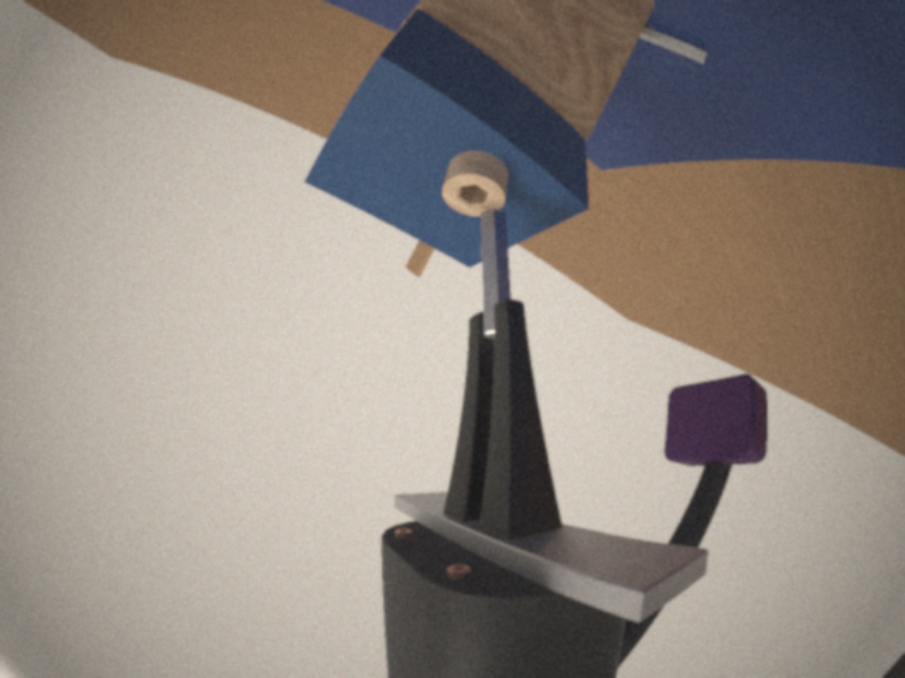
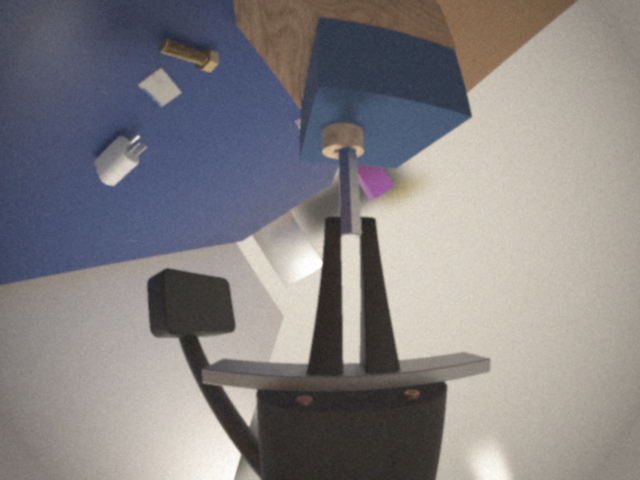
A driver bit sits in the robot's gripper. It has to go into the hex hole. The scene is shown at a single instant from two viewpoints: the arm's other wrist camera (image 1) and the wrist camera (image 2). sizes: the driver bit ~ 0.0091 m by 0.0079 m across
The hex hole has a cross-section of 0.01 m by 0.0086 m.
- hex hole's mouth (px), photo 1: (473, 196)
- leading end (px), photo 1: (492, 215)
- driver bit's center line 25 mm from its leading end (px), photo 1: (496, 286)
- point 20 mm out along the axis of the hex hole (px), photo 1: (462, 246)
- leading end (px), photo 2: (347, 150)
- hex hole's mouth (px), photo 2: (343, 152)
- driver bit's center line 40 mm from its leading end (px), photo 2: (350, 236)
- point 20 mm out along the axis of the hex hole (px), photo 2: (343, 191)
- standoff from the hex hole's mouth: 2.7 mm
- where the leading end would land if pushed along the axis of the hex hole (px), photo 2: (346, 145)
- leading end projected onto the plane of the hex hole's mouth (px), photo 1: (493, 209)
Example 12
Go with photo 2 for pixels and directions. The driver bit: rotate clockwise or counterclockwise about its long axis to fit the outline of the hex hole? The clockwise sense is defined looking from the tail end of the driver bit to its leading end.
clockwise
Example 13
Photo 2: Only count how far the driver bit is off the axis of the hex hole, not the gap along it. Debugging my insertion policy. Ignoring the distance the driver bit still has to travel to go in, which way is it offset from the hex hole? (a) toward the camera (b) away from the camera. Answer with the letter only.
a
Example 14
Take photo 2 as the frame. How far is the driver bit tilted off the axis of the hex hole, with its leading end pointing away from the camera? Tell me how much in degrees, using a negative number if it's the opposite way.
12
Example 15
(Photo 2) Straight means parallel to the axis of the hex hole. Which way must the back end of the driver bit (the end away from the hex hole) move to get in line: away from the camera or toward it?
Away from the camera
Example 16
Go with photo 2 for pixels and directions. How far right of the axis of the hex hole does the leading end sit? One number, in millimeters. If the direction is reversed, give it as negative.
1.8
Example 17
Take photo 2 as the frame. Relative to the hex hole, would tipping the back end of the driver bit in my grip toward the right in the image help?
No
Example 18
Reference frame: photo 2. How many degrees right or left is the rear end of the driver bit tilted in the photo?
2° right.
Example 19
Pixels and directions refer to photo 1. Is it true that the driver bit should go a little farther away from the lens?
No
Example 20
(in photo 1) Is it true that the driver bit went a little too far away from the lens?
Yes
